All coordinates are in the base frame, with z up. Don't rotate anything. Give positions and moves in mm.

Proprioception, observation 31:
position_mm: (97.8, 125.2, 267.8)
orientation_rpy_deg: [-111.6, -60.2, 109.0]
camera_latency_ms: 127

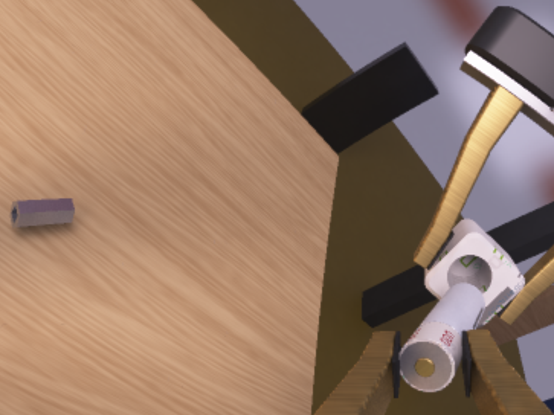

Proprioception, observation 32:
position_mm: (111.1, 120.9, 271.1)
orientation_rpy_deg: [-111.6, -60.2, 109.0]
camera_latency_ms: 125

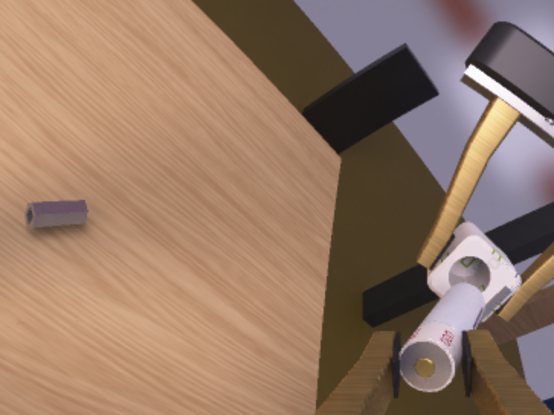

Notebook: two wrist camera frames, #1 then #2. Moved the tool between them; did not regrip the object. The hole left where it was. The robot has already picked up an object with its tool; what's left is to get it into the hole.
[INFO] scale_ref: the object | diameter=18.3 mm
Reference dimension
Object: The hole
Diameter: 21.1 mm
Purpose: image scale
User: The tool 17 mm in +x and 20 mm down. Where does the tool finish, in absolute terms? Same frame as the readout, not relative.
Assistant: (128.1, 120.9, 251.1)
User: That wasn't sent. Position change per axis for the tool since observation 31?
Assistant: (13.3, -4.3, 3.3)
